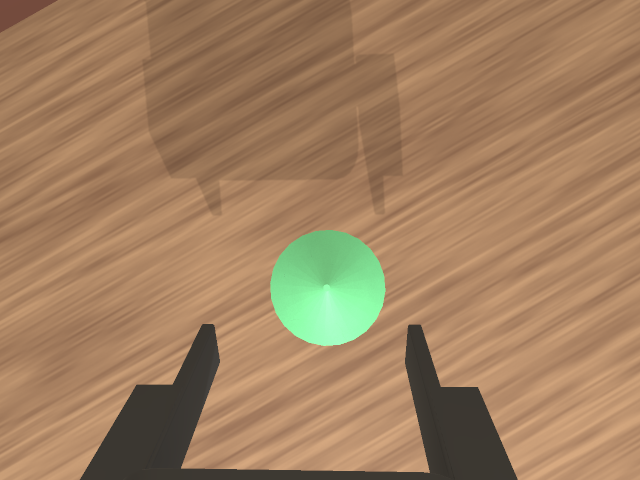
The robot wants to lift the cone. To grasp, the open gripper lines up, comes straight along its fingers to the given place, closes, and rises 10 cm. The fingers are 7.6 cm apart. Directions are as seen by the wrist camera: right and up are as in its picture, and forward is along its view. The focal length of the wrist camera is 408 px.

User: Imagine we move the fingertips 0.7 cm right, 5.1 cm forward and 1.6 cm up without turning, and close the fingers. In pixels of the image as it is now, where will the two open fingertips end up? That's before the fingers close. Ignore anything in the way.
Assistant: [255, 289] and [399, 288]

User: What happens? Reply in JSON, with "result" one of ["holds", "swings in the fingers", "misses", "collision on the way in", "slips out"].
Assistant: {"result": "slips out"}
